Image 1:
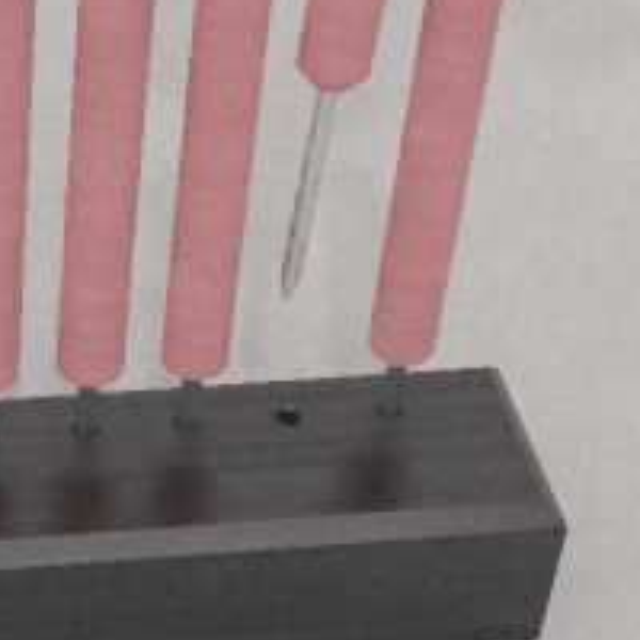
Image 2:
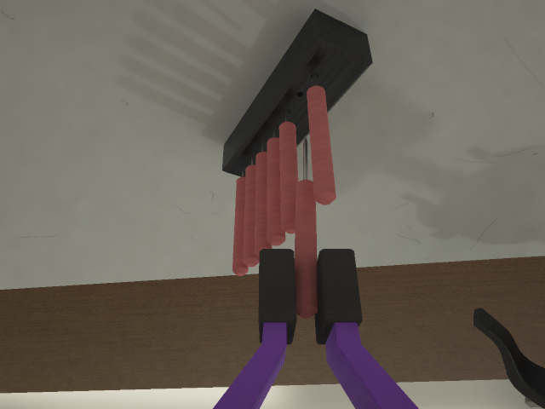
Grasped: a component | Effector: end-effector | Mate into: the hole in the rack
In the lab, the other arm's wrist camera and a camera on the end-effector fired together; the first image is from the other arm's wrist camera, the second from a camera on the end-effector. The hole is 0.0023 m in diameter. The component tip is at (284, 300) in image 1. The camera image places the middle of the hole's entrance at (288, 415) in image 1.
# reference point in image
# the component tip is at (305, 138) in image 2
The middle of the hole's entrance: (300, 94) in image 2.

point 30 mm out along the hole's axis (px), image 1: (324, 170)
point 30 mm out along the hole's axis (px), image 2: (303, 156)
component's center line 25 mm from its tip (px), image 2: (305, 188)
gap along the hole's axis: 17.8 mm
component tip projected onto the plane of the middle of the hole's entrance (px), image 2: (303, 103)
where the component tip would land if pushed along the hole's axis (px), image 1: (265, 441)

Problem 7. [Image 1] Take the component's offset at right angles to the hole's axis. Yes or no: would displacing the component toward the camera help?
No

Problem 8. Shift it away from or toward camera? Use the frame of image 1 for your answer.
Away

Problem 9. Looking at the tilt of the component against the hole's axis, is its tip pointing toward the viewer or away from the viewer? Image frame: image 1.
toward

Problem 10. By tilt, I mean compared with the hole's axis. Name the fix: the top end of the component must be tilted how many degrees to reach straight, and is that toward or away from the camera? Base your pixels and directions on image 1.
8 degrees toward the camera
